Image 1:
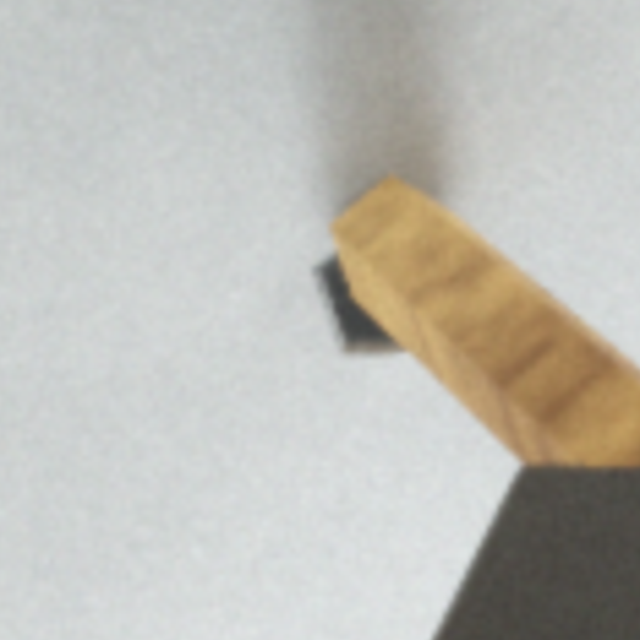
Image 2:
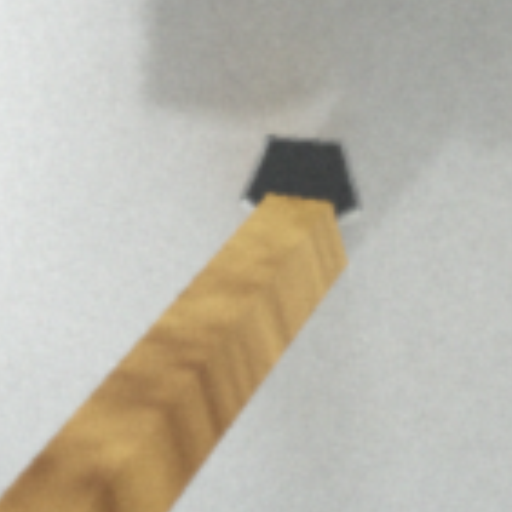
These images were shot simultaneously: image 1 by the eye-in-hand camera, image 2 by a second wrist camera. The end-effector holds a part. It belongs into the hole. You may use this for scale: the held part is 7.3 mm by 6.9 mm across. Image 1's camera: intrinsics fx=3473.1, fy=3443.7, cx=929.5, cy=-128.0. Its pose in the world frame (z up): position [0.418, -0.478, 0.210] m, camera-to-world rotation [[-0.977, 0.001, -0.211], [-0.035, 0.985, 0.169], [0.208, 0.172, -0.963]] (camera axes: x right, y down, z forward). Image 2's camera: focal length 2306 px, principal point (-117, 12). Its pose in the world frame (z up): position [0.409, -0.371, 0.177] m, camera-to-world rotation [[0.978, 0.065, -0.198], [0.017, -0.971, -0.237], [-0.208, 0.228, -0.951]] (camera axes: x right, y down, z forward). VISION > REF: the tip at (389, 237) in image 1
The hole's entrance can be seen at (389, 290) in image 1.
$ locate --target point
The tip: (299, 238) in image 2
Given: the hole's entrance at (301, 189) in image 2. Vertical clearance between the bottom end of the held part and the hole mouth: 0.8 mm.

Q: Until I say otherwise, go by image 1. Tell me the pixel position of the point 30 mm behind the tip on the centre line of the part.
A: (558, 389)
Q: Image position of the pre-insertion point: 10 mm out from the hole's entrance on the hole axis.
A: (400, 344)
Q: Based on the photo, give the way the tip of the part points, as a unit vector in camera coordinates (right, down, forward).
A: [-0.41, -0.15, 0.90]
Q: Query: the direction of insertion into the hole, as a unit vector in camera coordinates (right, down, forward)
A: [-0.21, -0.17, 0.96]
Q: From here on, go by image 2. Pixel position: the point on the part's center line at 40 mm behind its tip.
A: (116, 466)
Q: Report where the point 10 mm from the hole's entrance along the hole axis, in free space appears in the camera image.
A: (296, 234)
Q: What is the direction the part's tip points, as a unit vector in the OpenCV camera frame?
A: [0.41, -0.23, 0.88]
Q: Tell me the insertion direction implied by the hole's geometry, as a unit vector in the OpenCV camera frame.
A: [0.21, -0.23, 0.95]
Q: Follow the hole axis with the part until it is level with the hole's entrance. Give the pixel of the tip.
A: (300, 234)
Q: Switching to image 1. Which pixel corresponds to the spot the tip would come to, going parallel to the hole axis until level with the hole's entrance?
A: (388, 233)
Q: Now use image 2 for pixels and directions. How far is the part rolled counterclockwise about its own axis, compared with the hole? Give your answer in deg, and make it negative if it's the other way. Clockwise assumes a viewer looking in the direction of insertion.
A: 1
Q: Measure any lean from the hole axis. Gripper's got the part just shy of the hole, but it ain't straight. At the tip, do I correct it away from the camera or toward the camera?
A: Away
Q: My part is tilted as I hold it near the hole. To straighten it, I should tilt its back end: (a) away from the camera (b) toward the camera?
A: b
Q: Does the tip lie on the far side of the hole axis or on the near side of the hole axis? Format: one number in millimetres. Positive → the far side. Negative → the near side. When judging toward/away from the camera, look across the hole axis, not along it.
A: 3.3
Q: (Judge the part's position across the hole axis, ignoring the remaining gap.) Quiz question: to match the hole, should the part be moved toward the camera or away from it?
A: Toward it
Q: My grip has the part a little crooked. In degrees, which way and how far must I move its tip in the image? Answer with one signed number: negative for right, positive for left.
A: 12°
